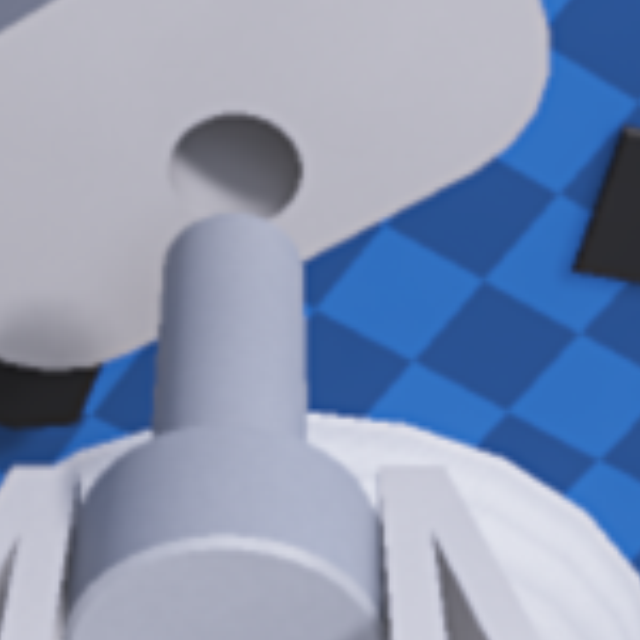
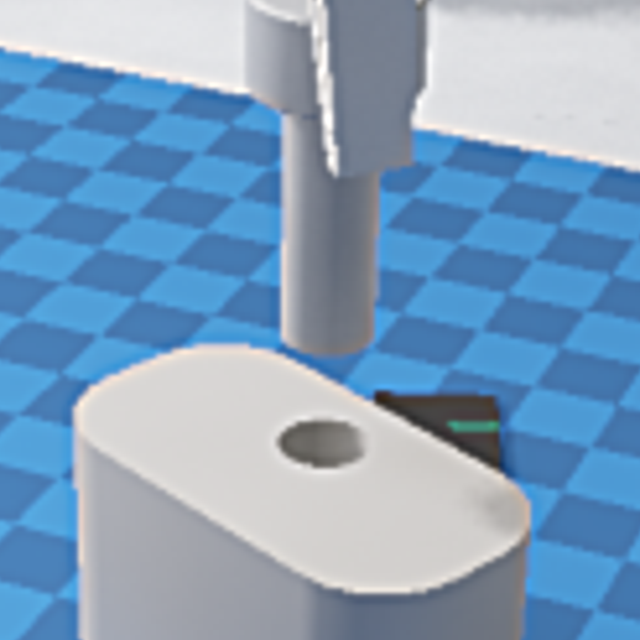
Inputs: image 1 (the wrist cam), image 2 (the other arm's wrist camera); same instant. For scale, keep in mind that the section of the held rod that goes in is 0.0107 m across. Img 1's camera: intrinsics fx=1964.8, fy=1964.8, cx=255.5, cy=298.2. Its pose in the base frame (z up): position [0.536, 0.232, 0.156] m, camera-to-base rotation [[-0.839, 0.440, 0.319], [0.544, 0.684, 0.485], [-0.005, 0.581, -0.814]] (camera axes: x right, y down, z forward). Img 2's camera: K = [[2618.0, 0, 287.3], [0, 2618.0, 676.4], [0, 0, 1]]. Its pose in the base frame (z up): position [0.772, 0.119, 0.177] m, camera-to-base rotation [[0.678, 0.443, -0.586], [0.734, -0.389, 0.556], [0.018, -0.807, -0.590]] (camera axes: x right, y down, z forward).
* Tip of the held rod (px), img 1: [232, 271]
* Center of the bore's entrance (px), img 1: [235, 171]
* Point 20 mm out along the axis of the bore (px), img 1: [231, 314]
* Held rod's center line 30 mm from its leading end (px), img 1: [227, 539]
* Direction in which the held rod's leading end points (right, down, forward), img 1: [0.00, -0.58, 0.81]
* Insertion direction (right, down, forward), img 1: [0.00, -0.58, 0.81]
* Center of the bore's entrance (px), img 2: [324, 443]
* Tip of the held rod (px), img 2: [327, 333]
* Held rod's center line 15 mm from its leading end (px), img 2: [331, 212]
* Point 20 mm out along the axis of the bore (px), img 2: [328, 289]
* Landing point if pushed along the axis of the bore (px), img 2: [324, 443]
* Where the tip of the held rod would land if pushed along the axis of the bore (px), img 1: [235, 171]
